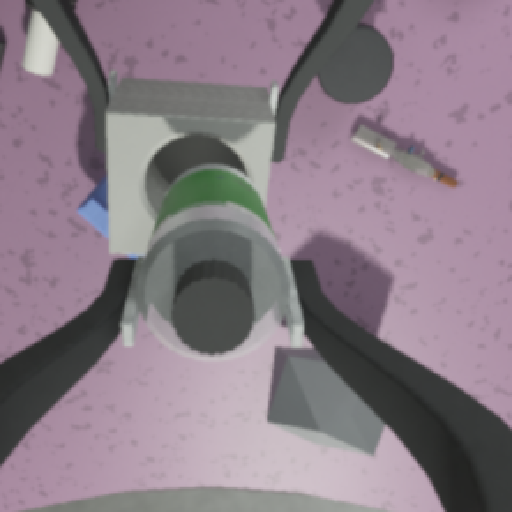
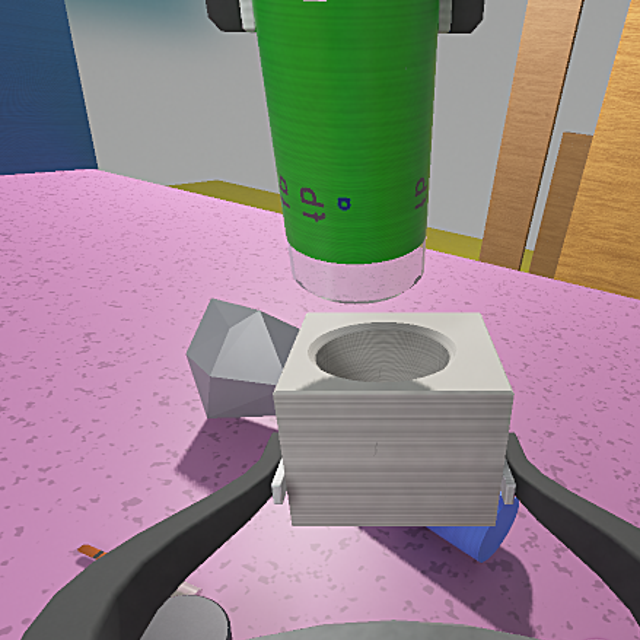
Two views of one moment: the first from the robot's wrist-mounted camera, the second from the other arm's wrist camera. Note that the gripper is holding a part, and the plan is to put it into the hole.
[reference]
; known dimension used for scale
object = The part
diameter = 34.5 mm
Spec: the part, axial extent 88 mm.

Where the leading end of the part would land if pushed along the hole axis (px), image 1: (212, 187)

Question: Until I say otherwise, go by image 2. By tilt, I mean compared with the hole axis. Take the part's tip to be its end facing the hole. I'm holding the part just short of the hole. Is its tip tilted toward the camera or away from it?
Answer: Away from the camera.

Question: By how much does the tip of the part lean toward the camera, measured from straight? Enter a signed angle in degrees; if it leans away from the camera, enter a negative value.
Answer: -13°
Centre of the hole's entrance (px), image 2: (382, 348)
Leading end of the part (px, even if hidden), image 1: (212, 214)
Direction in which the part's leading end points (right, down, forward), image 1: [0.00, -0.32, 0.95]
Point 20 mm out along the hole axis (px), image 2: (381, 278)
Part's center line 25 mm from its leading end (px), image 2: (354, 171)
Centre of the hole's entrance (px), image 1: (196, 187)
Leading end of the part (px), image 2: (358, 273)
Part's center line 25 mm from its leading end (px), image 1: (212, 234)
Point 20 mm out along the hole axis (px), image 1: (194, 211)
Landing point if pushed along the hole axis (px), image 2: (361, 348)
